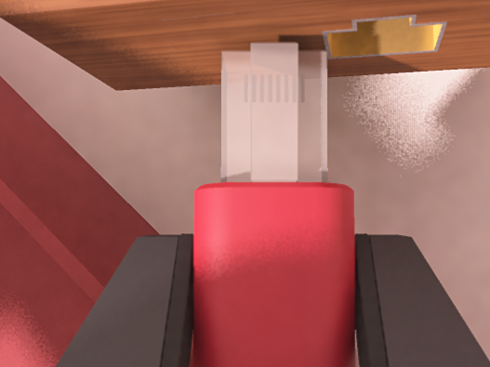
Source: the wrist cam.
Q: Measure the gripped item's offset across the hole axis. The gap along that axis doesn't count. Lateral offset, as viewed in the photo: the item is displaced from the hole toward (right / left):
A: Left

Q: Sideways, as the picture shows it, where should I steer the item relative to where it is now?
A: Further right

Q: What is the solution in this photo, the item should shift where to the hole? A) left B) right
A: B

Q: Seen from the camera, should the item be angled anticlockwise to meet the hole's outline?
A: Yes

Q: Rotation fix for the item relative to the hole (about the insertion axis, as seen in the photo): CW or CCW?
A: CCW
